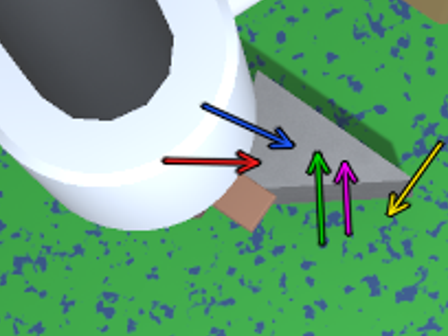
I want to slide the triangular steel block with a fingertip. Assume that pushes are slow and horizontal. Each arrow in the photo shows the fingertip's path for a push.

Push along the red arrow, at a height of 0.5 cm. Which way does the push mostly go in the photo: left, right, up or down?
right

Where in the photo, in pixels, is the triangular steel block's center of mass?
(299, 156)

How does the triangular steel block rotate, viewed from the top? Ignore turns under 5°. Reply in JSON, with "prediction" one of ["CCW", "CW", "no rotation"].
{"prediction": "no rotation"}
